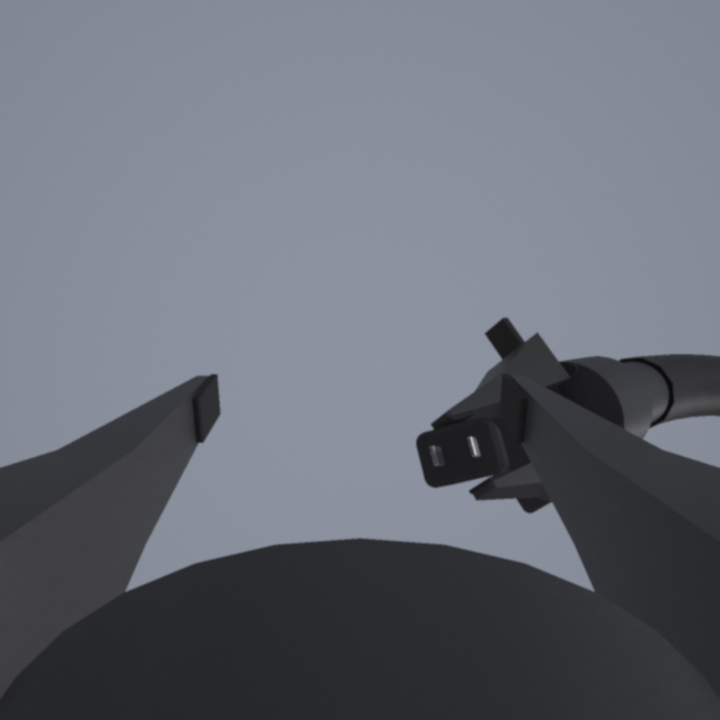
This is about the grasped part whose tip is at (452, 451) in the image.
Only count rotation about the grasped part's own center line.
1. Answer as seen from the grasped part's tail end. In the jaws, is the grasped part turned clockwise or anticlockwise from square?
Anticlockwise

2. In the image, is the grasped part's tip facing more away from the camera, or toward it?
Toward

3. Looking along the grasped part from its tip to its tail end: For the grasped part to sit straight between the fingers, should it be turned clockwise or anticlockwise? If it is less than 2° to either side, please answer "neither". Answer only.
Anticlockwise

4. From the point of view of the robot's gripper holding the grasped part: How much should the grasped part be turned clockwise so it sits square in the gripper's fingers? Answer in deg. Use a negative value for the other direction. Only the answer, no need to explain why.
17
